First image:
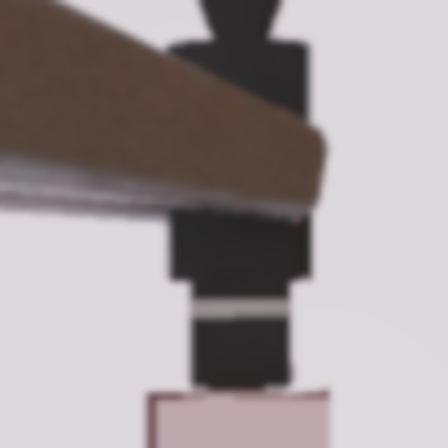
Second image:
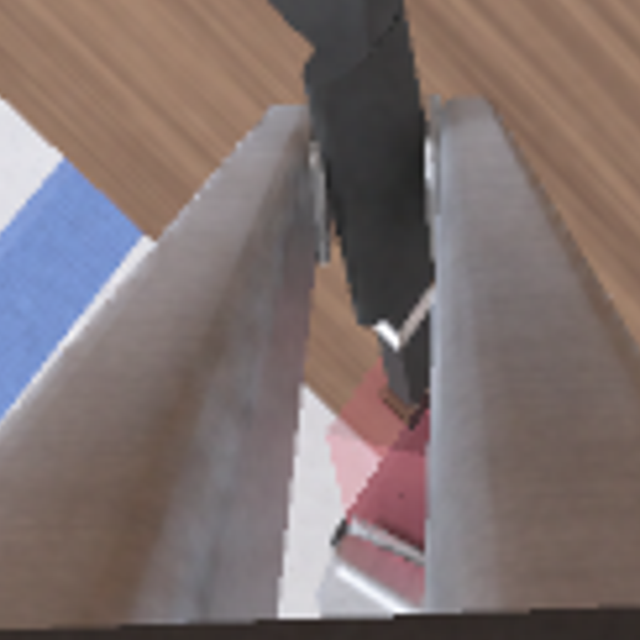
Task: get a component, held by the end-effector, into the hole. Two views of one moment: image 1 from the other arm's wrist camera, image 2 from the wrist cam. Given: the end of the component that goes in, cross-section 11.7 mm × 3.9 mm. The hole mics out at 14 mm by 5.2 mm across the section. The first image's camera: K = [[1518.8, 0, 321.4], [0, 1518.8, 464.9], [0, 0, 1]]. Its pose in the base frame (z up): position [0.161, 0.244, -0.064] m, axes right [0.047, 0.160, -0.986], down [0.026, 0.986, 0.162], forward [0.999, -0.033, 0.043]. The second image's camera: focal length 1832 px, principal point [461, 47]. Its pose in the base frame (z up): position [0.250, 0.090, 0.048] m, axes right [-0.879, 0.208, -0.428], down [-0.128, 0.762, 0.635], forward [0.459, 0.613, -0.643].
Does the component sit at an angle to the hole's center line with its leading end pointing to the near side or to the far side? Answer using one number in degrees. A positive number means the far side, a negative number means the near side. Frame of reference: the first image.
0.0
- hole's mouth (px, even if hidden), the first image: [241, 394]
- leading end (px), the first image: [242, 389]
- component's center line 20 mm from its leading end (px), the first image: [240, 216]
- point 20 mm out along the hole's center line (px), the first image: [239, 221]
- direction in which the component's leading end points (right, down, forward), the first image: [0.01, 1.00, -0.03]
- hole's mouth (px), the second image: [421, 376]
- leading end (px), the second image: [421, 370]
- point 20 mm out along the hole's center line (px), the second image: [390, 218]
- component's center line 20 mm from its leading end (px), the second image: [389, 213]
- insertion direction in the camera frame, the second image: [0.14, 0.85, 0.51]
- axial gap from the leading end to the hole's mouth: 0.6 mm
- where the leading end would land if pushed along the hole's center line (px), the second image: [422, 375]
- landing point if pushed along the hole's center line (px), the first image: [242, 394]

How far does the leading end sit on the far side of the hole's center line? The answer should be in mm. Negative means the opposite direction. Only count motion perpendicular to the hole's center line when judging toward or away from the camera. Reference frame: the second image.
0.1
